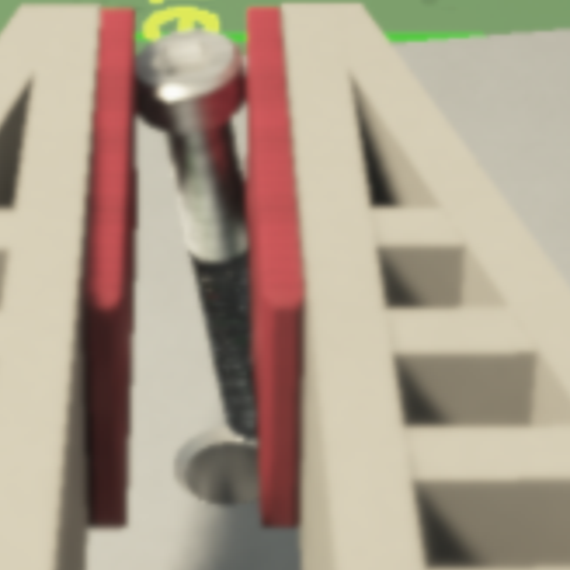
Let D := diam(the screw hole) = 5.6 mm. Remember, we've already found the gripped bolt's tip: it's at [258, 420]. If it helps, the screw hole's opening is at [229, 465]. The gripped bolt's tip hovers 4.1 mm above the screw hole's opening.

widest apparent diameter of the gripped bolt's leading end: 67 px
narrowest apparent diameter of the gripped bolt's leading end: 46 px
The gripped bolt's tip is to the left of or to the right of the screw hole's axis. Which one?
right
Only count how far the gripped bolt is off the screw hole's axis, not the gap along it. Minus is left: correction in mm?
-1.9 mm
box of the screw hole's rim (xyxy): [183, 433, 274, 497]
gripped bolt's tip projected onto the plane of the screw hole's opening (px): [260, 471]
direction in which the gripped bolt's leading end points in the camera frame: [0.17, 0.84, 0.52]
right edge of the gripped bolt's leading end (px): [291, 415]
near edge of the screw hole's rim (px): [230, 497]
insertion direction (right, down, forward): [0.05, 0.86, 0.51]
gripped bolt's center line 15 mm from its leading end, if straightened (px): [248, 218]
